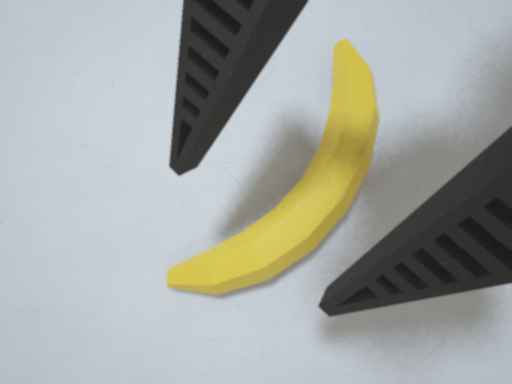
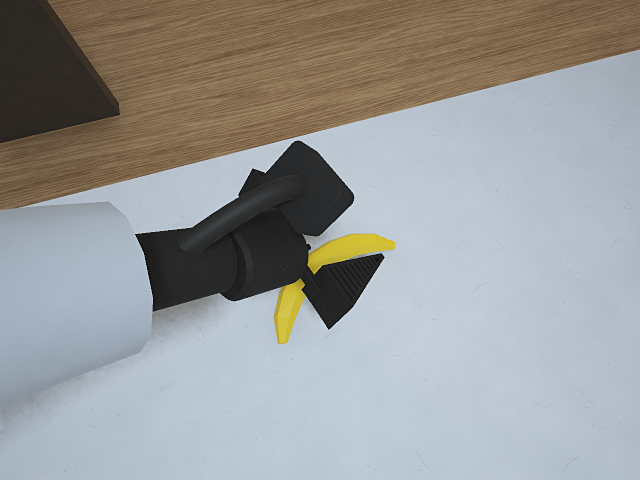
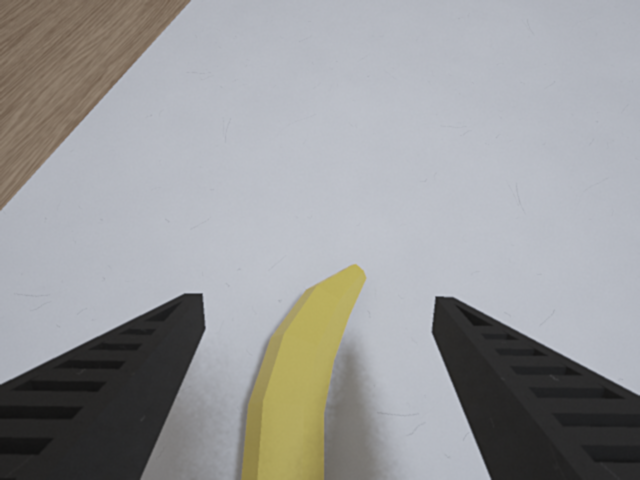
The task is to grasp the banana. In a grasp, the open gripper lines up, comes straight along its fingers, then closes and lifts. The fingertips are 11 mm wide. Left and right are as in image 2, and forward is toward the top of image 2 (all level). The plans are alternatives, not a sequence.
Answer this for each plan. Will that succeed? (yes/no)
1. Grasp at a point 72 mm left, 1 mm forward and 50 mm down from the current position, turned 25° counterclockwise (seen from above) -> no
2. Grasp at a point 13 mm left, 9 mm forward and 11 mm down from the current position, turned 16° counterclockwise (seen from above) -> no
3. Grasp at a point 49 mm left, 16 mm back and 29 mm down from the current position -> no
